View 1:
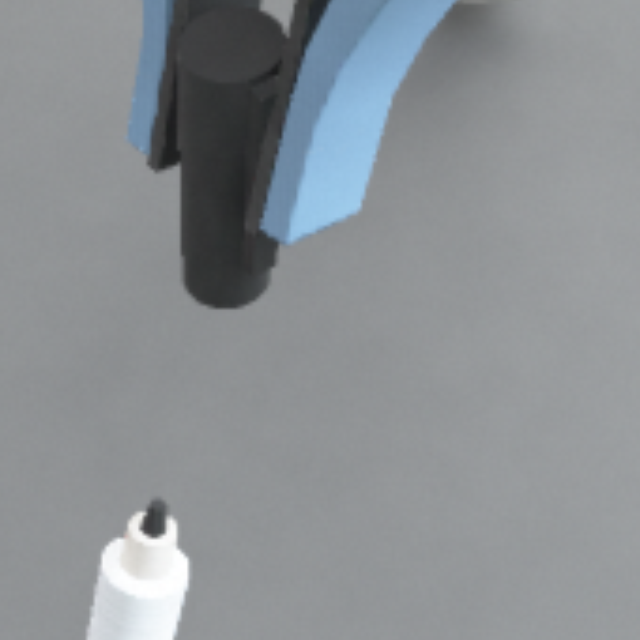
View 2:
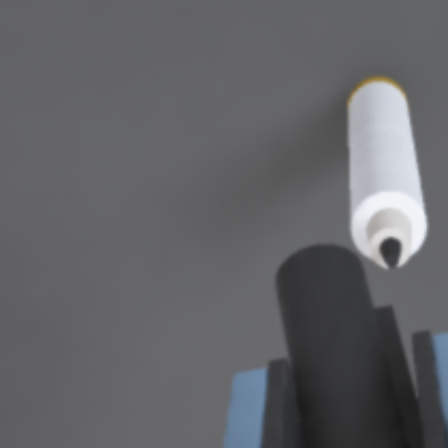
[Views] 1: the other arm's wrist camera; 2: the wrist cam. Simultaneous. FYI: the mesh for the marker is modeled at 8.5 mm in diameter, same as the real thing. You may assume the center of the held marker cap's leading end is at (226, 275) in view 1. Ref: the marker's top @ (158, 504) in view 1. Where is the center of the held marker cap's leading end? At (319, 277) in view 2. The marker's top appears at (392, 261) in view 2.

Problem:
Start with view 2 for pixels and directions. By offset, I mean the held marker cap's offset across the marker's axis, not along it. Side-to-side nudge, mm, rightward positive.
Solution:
11.4 mm

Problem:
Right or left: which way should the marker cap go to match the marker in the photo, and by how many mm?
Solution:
Right, 11.4 mm

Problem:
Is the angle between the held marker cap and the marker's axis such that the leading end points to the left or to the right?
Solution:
left

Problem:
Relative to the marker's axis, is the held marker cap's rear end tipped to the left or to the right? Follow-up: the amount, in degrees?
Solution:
right, 9 degrees

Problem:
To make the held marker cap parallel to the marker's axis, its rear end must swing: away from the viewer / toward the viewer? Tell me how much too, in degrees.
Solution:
toward, 18 degrees

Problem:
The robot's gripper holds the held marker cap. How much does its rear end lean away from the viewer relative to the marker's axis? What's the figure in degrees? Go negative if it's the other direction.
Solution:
18

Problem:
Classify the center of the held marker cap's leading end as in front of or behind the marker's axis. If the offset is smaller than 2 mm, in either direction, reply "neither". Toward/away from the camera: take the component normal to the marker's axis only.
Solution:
in front

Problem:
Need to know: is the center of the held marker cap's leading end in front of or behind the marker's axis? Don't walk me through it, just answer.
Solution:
in front
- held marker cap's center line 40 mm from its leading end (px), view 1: (231, 70)
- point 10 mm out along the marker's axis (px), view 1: (168, 456)
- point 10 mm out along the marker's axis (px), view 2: (394, 288)
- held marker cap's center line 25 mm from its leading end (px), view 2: (350, 415)
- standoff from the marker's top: 31.4 mm
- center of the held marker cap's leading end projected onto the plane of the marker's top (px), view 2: (322, 188)
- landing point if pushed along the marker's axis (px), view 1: (190, 436)
